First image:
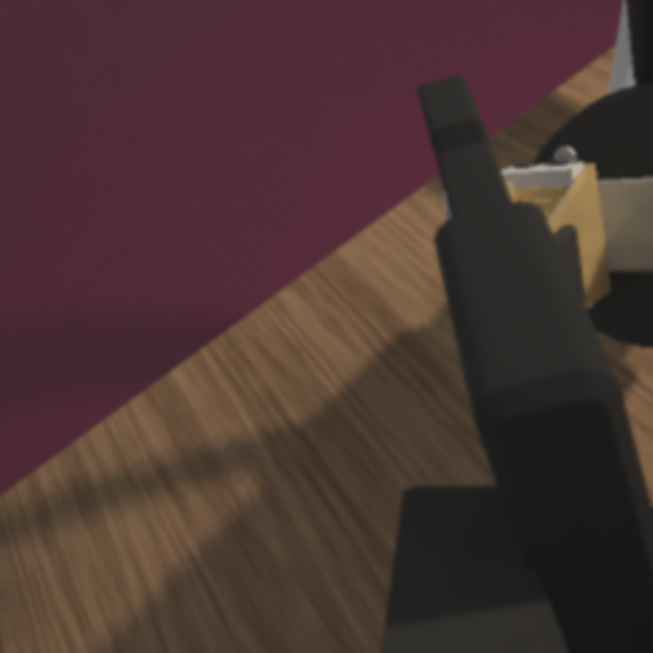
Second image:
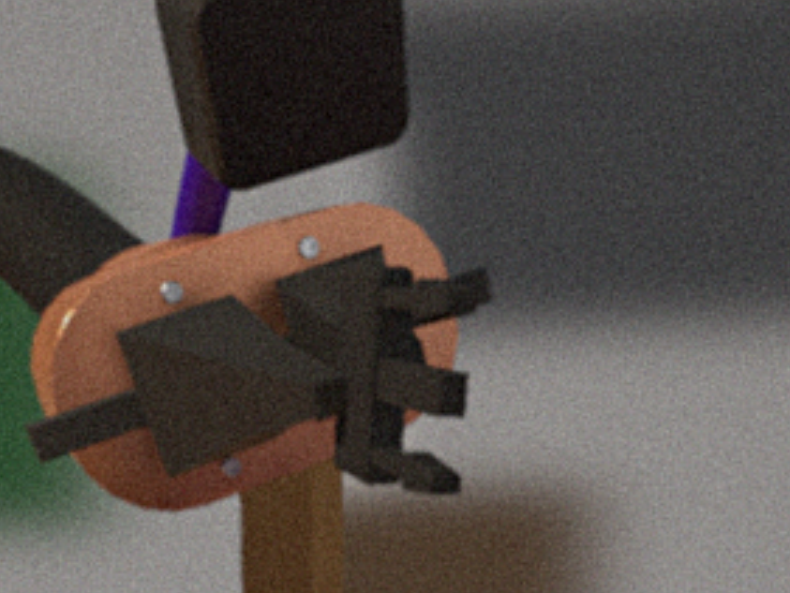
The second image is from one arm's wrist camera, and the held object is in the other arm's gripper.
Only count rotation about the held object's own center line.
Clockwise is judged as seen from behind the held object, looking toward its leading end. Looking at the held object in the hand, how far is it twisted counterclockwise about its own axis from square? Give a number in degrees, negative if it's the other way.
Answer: 19.6

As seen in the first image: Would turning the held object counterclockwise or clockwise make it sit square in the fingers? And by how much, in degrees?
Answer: 19.6 deg clockwise
